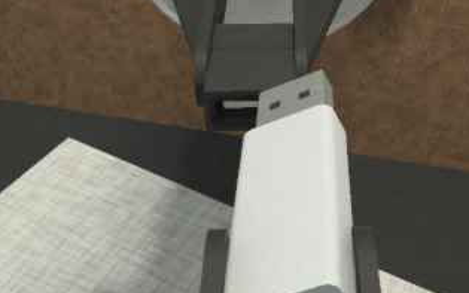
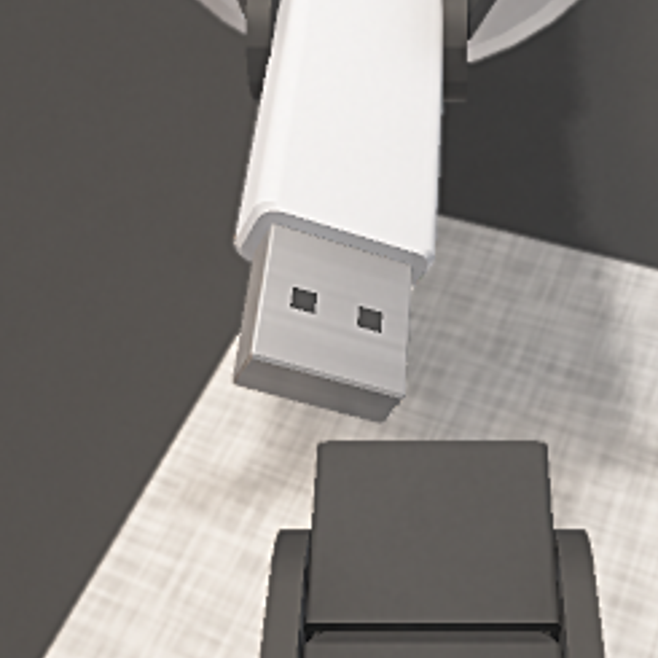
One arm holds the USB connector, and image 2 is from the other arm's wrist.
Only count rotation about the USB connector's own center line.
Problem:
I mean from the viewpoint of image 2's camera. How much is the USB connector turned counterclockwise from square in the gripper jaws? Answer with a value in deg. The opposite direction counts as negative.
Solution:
-24.6
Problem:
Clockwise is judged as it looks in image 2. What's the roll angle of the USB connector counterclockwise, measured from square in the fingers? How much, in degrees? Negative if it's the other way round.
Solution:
-24.6
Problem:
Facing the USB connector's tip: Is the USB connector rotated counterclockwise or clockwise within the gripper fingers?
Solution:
Clockwise
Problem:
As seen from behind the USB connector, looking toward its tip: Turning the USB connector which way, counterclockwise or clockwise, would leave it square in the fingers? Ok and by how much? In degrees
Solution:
24.6° clockwise
